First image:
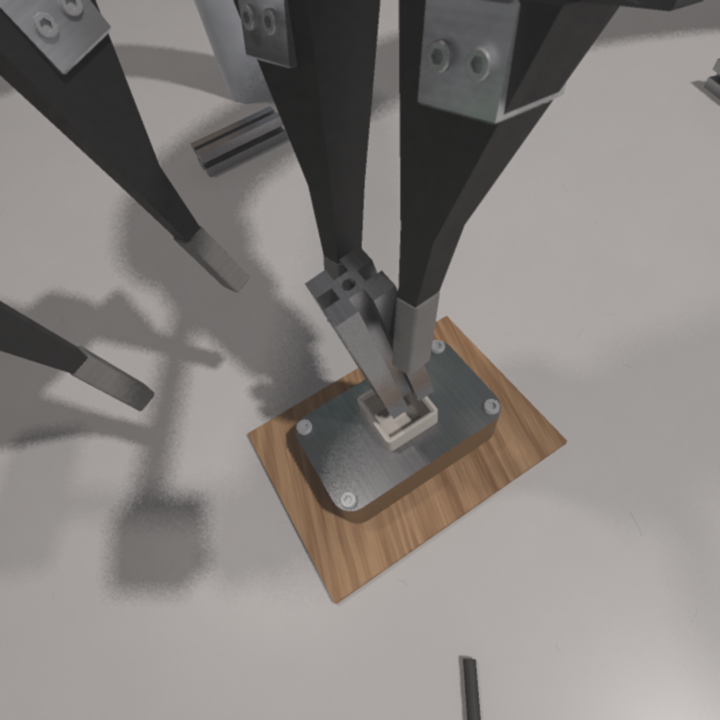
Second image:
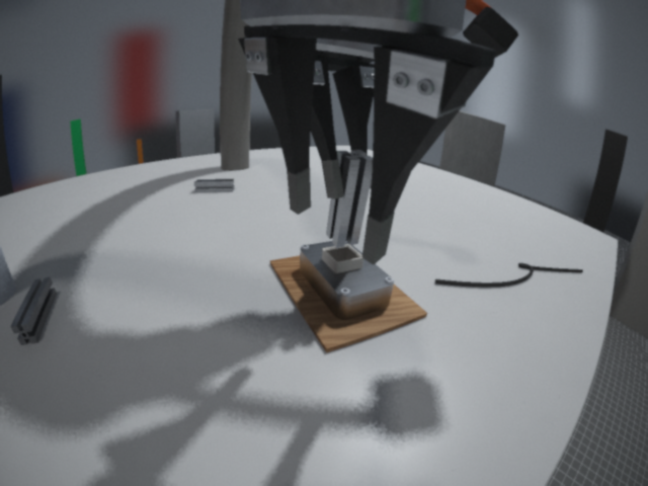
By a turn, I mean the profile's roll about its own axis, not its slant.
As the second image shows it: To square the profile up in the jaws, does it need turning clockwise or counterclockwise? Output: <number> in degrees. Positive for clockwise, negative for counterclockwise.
-16
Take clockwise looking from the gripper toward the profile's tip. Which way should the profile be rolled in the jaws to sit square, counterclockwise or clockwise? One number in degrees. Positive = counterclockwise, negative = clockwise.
16
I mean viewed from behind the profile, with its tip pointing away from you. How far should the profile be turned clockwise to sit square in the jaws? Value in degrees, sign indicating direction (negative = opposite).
-16
